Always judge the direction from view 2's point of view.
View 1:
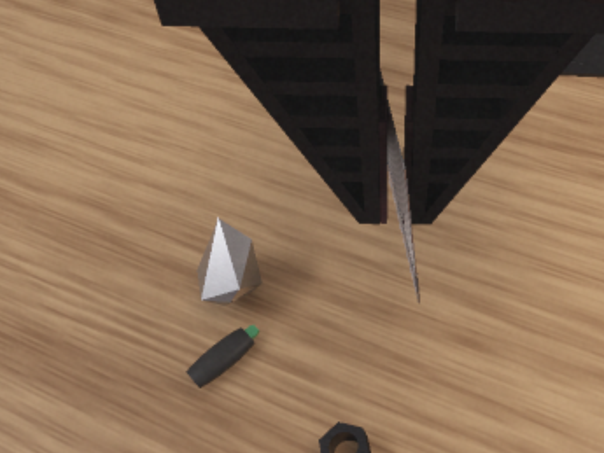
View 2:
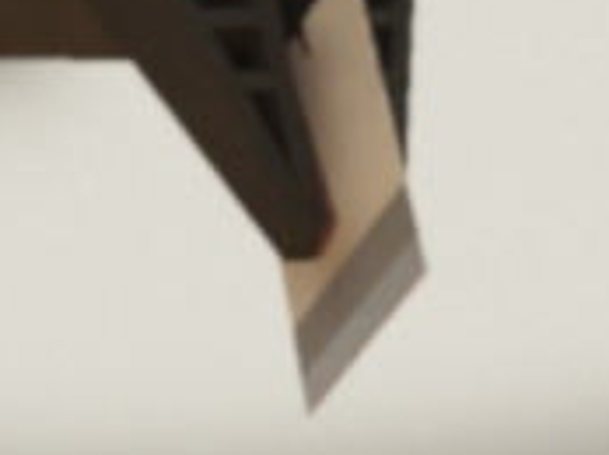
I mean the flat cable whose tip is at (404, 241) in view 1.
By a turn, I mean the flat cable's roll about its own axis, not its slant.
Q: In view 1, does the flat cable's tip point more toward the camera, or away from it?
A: Away
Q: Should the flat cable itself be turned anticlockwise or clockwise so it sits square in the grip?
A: Anticlockwise
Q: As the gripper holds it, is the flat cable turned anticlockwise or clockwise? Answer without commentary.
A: Clockwise
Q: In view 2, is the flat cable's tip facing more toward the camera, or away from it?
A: Toward
